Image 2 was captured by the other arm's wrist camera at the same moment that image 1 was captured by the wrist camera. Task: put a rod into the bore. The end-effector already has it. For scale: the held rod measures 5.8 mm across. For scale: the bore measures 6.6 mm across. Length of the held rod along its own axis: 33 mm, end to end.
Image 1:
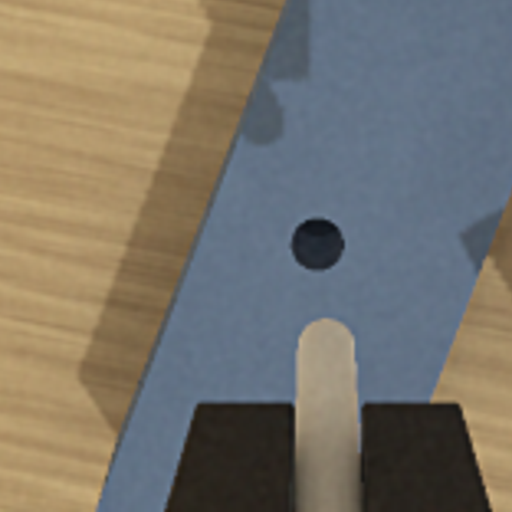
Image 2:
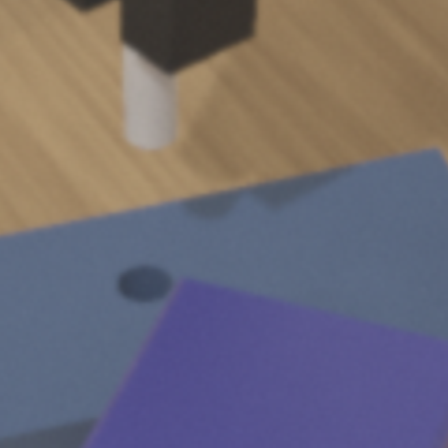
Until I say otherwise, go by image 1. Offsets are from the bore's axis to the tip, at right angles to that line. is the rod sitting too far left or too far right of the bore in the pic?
too far right
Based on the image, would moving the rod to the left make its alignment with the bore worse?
No
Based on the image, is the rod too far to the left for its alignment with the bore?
No
